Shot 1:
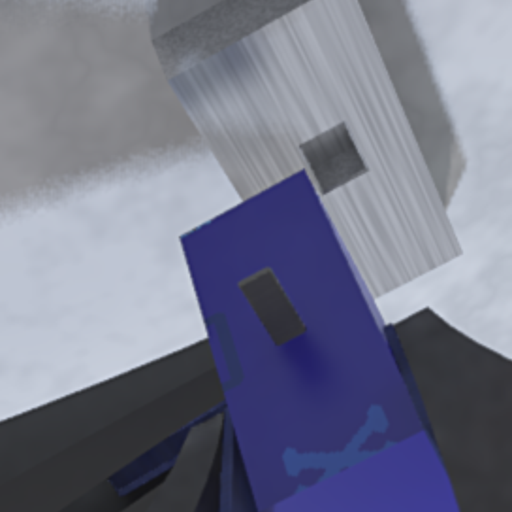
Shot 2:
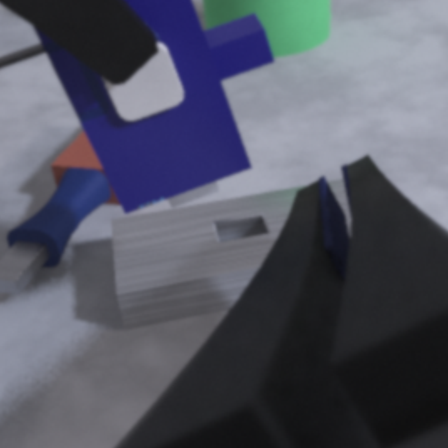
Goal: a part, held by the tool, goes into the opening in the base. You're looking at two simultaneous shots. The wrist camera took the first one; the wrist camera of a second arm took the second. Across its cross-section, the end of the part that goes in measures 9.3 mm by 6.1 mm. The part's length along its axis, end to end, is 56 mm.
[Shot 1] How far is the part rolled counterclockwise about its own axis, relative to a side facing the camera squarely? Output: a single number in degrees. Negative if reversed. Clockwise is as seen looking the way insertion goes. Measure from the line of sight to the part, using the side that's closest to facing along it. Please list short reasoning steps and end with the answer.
Across its tip, its midline runs from [251, 254] to [289, 234]
Square to the camera, that would run from [250, 252] to [290, 236]
So it's rolled about 8° counterclockwise
Answer: +8
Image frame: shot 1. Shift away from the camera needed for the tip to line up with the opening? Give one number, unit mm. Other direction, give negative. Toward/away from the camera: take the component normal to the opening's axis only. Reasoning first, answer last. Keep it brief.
Shot 1: tip at [270, 244], opening at [334, 158]
Shot 2: tip at [193, 191], opening at [241, 227]
Let g be the gap along the axis, d the offset away from shot 1's camera, and s the offset to the right in shot 1
s ≈ -13.2 mm
In shot 1 it looks 6.1 mm out along the axis: 0.7 g + 0.71 d + 0.04 s = 6.1
In shot 2 it looks -8.0 mm across the axis (right is positive): 1.0 d - 0.06 s = -8.0
Solving: g = 18.4 mm, d = -8.8 mm
Answer: +8.8
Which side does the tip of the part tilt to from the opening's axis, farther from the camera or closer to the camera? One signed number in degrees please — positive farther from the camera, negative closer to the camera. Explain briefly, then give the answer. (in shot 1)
If it were straight, the part would be seen about 47° from end-on
It's seen about 35° from end-on
Its rear end leans 47 - 35 = 12° closer to the camera, so its tip points farther from the camera
Answer: +12
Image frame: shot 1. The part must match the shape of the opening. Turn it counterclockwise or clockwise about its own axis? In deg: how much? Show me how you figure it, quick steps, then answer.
Across its tip, its midline runs from [251, 254] to [289, 234]
Matched to the opening, that would run from [251, 254] to [289, 234]
So it's rolled about 0°
Answer: 0°
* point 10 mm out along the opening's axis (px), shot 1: [355, 203]
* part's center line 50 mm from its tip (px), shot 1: [368, 497]
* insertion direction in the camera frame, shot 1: [-0.28, -0.76, 0.58]
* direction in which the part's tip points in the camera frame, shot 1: [-0.21, -0.64, 0.74]
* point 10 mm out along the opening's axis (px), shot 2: [236, 187]
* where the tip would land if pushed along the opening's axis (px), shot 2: [205, 270]
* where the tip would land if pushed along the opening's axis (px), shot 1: [234, 158]
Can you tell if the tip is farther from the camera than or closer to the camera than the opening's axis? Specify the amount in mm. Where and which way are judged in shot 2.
closer, 13.4 mm
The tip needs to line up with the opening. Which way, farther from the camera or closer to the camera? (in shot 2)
farther
